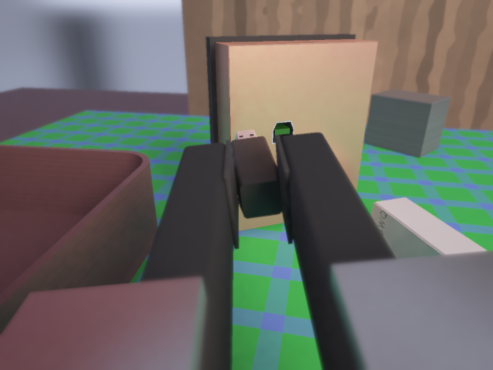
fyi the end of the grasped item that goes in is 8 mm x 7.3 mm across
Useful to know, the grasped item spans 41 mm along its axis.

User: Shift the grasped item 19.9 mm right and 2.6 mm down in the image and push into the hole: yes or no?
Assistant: No. Swing the grasped item's rear end 14 degrees right and 3 degrees up in the image, pivoting on its leading end. Twist it 7 degrees clockwise, as seen from its rear end. Then make that move, and guide it straight in.
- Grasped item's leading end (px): (246, 140)
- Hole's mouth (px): (283, 132)
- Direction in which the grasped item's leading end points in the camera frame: [-0.08, -0.46, 0.89]
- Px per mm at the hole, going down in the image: 2.4
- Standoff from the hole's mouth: 12.6 mm
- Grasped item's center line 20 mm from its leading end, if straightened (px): (268, 159)
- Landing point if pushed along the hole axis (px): (235, 130)
